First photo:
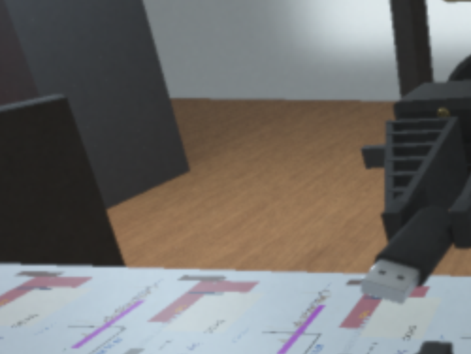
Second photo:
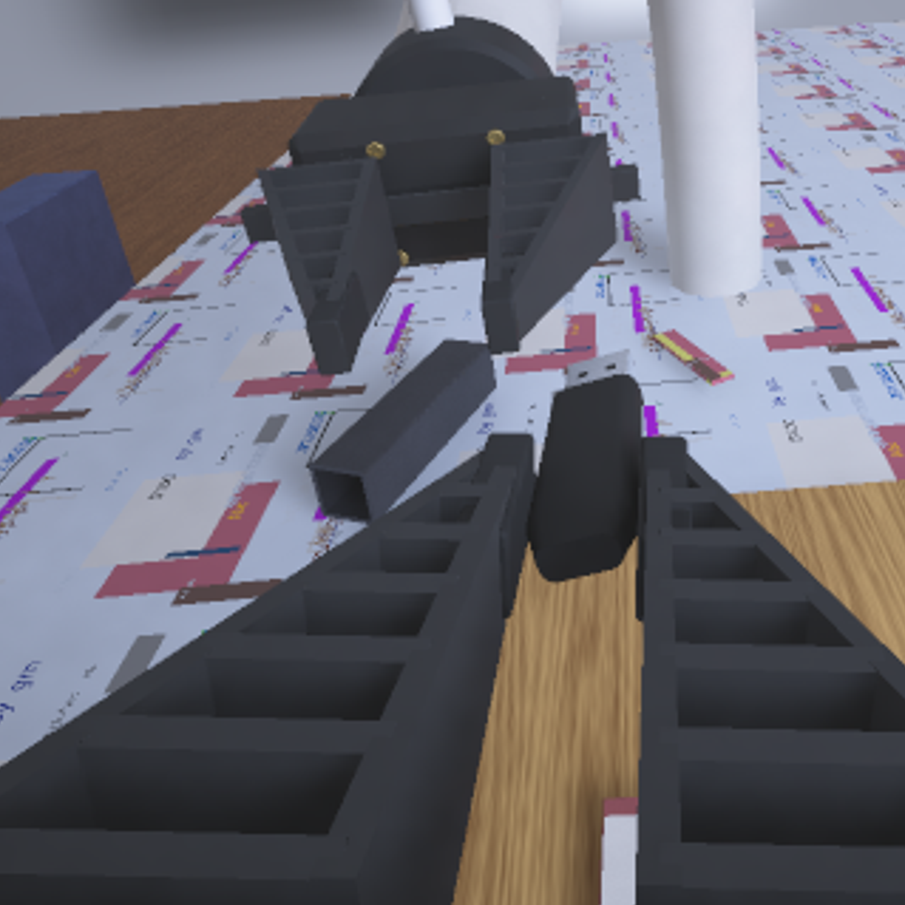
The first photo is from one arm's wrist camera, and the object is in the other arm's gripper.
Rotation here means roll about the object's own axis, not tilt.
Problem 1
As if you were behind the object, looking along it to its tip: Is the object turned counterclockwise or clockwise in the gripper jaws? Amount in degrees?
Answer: counterclockwise, 19 degrees
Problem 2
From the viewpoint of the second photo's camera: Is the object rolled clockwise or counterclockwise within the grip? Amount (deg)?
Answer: counterclockwise, 19 degrees
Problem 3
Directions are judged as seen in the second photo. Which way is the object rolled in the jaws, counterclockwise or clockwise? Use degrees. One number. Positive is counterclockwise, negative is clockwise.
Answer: 19
